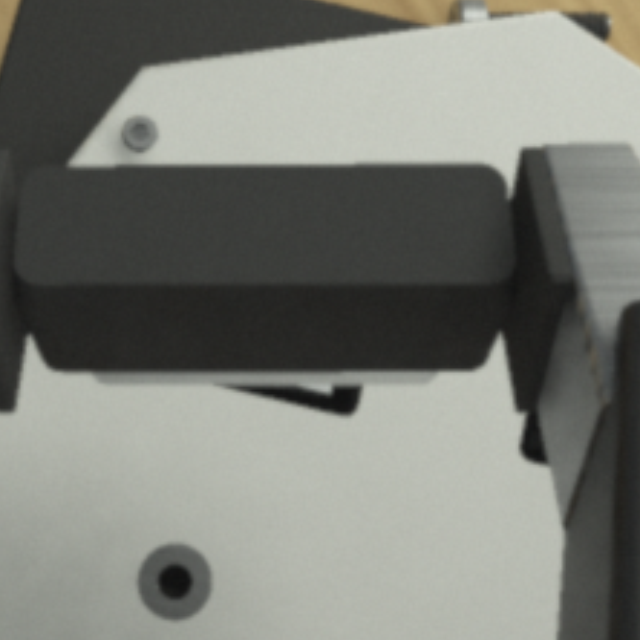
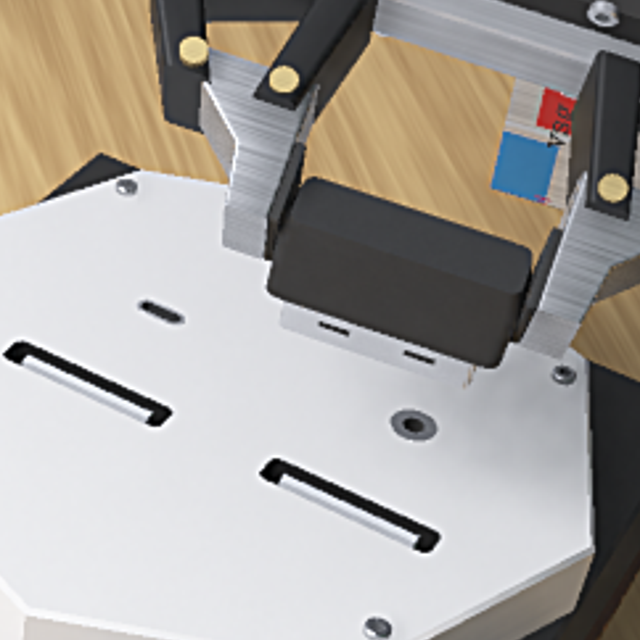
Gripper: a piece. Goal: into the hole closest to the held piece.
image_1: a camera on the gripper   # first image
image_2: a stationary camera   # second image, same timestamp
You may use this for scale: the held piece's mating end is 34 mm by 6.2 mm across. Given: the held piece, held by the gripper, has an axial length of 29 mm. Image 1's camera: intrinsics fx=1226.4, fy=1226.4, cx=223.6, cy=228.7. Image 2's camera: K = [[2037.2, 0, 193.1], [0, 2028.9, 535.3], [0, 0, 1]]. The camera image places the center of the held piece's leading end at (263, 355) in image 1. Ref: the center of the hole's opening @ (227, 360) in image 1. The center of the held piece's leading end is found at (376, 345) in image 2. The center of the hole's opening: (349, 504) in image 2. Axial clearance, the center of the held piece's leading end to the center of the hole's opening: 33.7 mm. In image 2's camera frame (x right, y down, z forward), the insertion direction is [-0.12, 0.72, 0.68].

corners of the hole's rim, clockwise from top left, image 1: (100, 300), (367, 365), (356, 420), (86, 354)
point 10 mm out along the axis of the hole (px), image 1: (231, 351)
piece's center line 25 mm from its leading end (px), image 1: (263, 246)
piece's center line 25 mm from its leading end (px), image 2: (406, 252)
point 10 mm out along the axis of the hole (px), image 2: (359, 463)
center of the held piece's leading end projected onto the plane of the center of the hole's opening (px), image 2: (341, 492)
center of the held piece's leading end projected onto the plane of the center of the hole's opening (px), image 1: (244, 382)

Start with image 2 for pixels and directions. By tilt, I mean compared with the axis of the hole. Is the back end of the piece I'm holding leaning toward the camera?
Yes.

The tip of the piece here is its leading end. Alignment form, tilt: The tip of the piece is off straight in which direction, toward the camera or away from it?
The tip is off straight by 15° away from the camera.

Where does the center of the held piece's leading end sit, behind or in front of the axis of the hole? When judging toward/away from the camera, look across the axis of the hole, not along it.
behind

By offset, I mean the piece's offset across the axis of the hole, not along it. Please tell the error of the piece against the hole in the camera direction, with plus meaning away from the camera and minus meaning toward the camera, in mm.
+3 mm

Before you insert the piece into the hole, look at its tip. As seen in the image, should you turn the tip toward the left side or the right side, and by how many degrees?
The right side, 3 degrees

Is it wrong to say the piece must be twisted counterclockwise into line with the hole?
Yes

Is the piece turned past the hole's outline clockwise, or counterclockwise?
counterclockwise

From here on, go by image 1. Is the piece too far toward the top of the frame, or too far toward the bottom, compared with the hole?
Too far toward the bottom

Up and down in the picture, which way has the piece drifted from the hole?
Down
